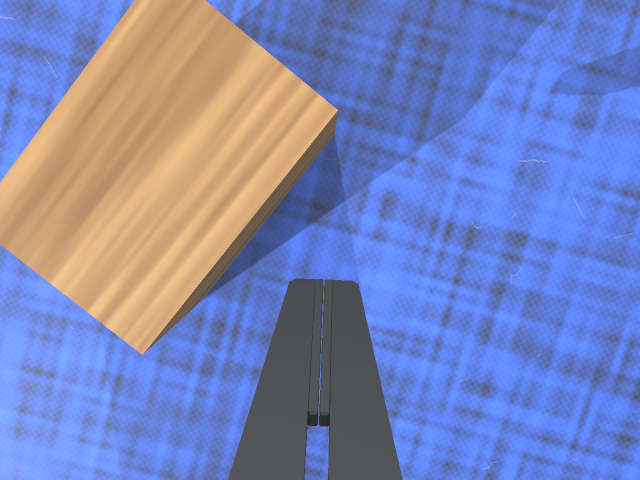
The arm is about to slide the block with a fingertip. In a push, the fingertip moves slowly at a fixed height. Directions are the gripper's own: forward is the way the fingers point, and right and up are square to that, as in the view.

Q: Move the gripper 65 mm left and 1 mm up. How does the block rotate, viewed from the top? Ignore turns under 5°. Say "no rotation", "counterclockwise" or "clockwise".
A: clockwise

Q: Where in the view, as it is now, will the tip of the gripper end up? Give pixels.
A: (56, 271)

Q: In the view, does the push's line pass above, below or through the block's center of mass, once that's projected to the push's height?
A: Below it
